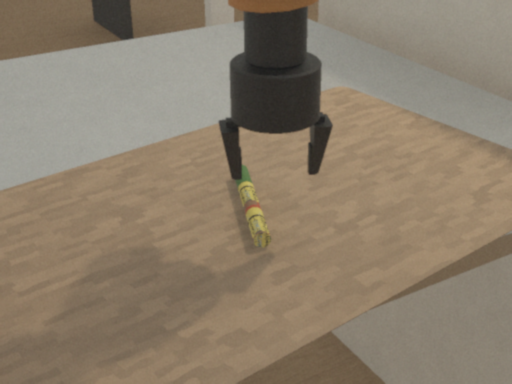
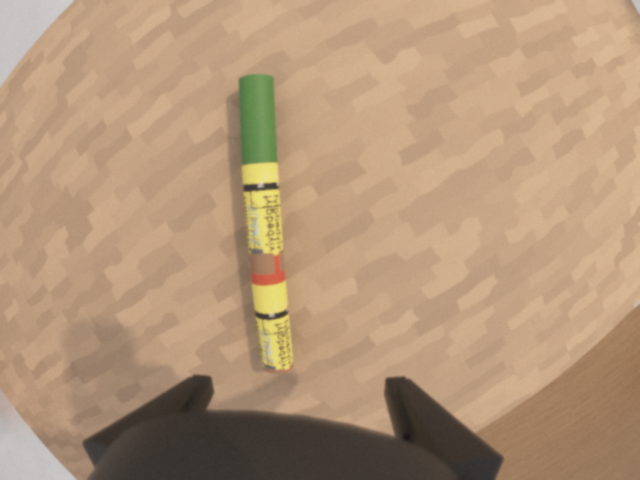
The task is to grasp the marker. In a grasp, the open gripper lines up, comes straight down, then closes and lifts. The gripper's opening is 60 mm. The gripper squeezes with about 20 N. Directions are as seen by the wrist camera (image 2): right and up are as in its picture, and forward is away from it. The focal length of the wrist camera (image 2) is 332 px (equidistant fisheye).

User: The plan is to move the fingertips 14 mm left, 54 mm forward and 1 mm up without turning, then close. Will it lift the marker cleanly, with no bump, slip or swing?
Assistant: Yes

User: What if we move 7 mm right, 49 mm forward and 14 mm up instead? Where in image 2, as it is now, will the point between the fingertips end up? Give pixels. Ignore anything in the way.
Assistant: [319, 317]

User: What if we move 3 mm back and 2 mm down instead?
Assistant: [296, 397]

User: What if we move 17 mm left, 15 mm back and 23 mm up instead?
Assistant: [233, 336]
